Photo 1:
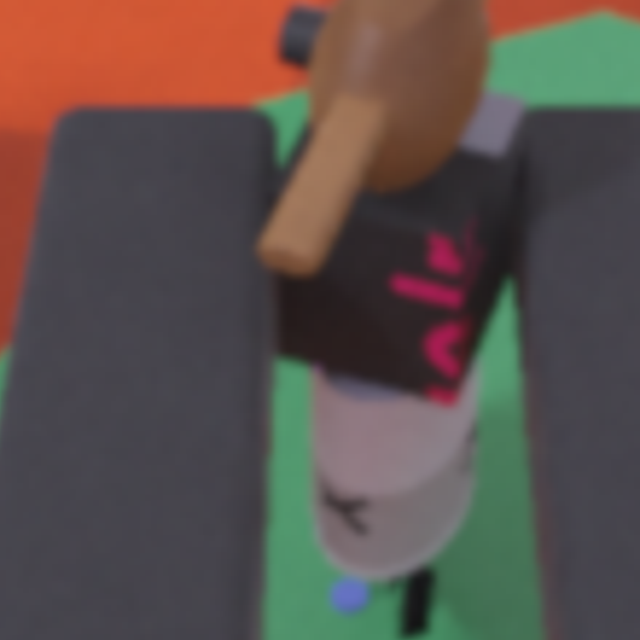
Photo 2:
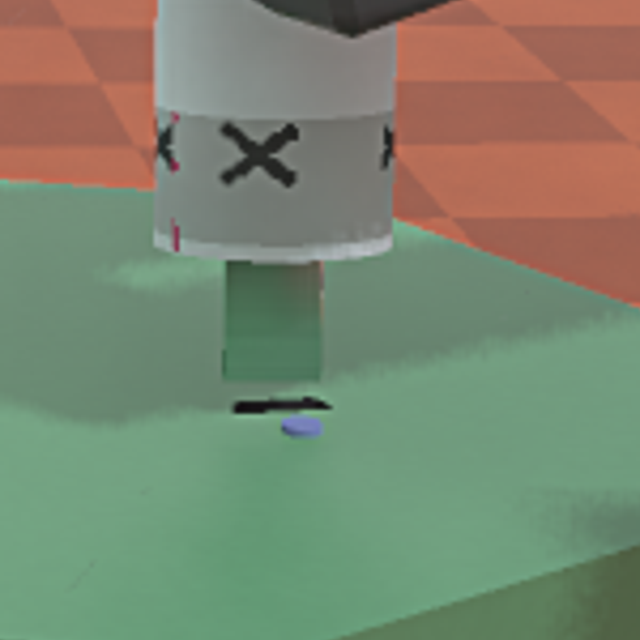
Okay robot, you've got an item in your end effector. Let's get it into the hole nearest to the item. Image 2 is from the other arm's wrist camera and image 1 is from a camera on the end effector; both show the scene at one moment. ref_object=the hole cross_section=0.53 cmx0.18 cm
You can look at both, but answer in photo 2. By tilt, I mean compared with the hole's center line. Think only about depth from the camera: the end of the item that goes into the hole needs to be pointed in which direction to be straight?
Away from the camera
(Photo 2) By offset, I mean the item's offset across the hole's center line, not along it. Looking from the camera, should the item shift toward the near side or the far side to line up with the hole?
Far side
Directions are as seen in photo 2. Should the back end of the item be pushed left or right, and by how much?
Right, 2°
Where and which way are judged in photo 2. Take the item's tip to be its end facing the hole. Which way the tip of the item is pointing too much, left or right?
It points too much to the right.
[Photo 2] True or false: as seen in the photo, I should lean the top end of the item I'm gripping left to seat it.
False
